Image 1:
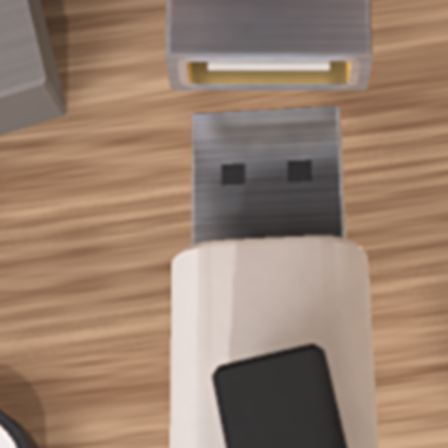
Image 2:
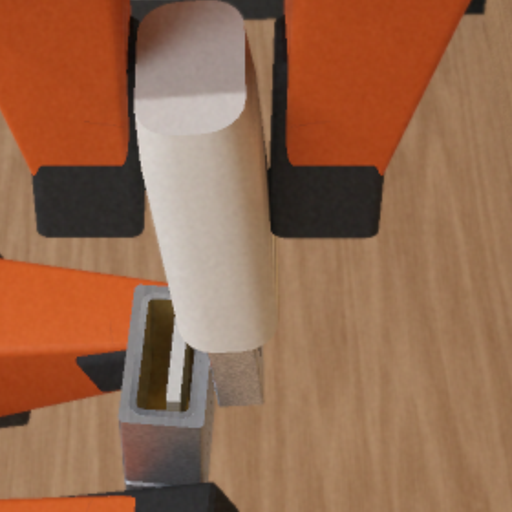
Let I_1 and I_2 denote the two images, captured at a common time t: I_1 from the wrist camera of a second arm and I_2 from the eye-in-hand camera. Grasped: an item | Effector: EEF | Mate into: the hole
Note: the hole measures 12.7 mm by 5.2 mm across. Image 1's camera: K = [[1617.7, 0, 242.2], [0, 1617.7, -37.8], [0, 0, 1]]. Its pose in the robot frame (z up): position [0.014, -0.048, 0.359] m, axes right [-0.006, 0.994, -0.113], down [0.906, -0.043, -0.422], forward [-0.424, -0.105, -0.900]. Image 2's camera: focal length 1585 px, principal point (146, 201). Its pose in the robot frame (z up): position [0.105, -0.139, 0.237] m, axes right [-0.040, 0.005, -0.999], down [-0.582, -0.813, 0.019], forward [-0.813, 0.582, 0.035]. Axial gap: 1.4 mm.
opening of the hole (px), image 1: (268, 72)
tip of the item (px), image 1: (267, 119)
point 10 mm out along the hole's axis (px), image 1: (268, 196)
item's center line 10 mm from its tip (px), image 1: (269, 234)
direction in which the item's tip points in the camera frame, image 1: [-0.01, -0.86, 0.51]
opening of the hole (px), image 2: (168, 354)
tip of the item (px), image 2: (240, 353)
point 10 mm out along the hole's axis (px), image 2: (165, 300)
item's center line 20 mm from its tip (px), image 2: (219, 234)
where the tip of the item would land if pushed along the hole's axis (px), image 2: (240, 360)
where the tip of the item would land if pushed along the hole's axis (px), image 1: (267, 103)
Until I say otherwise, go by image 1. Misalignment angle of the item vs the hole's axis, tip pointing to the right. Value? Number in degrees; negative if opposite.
-1.1
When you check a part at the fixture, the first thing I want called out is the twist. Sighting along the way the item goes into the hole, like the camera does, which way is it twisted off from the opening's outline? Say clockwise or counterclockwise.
counterclockwise
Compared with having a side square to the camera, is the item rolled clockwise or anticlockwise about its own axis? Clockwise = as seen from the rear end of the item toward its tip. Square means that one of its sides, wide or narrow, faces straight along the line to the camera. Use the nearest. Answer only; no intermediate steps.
anticlockwise
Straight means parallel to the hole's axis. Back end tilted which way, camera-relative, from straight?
Toward the camera.
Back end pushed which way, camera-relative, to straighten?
Away from the camera.
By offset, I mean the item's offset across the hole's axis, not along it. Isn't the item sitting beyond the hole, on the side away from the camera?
Yes
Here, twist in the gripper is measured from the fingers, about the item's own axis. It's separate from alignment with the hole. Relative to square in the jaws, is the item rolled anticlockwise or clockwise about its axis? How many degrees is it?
clockwise, 0.1°
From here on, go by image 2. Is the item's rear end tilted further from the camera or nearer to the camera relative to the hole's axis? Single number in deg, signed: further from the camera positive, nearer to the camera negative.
1.6
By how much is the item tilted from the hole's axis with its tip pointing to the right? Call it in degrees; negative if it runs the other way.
6.2
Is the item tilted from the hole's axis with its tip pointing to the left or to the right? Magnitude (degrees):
right, 6.2°
